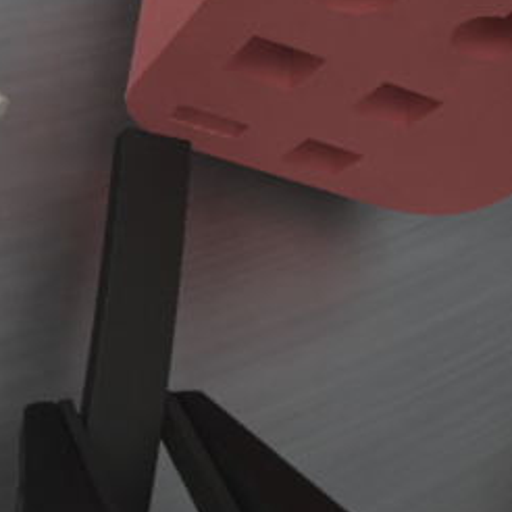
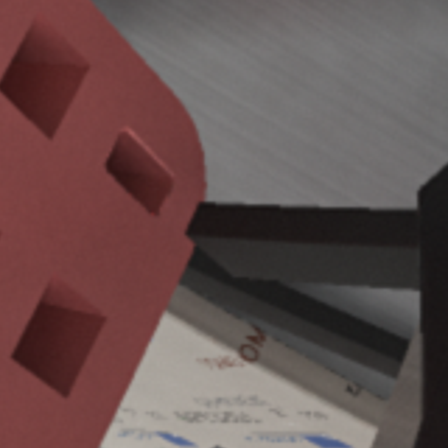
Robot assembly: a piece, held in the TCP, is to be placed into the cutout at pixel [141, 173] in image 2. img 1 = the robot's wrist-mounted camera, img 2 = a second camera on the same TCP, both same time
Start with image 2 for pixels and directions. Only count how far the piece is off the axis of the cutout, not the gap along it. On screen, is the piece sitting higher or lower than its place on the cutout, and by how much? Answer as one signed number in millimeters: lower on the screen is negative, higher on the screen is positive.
-6.0 mm

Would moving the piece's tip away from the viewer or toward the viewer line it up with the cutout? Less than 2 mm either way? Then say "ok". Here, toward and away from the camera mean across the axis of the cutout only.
toward

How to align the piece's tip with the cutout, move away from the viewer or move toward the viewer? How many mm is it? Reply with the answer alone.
toward, 6.2 mm

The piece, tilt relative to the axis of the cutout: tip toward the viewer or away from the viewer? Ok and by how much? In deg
away, 5°
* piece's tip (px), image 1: (153, 137)
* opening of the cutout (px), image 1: (208, 122)
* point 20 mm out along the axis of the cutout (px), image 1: (184, 265)
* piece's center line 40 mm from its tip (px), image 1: (115, 455)
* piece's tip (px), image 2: (214, 239)
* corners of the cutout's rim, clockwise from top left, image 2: (124, 126), (176, 178), (157, 218), (104, 167)
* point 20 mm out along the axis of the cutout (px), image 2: (301, 188)
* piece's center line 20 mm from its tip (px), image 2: (370, 248)
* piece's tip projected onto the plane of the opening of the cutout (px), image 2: (171, 233)
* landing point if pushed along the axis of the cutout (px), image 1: (160, 97)
